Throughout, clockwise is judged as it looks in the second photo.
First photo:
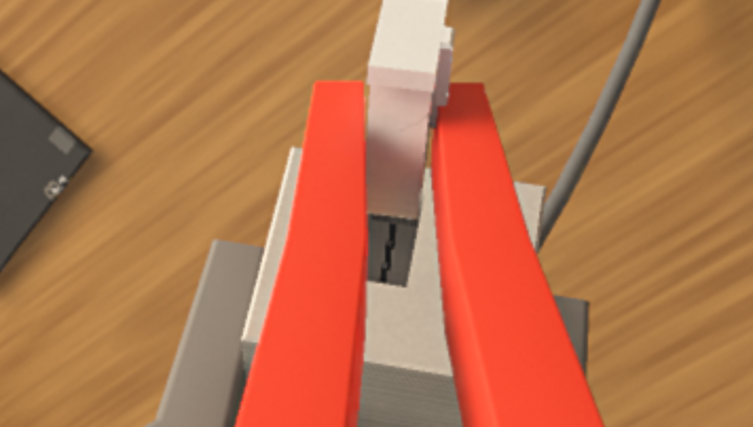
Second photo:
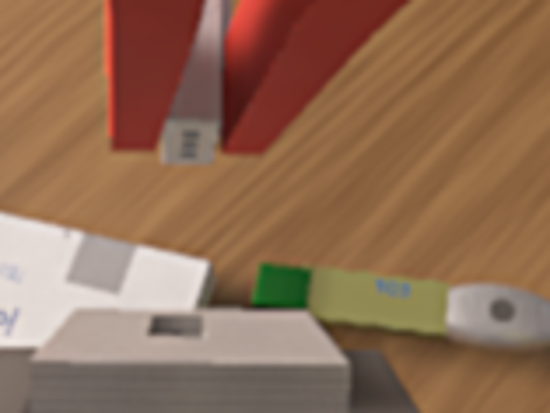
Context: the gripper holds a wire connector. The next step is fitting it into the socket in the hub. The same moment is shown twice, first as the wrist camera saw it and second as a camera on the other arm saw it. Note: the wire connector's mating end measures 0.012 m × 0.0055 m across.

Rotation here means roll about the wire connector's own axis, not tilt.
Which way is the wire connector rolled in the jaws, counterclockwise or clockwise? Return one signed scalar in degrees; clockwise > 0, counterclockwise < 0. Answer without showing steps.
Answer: -8
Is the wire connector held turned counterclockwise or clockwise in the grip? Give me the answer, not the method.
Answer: counterclockwise
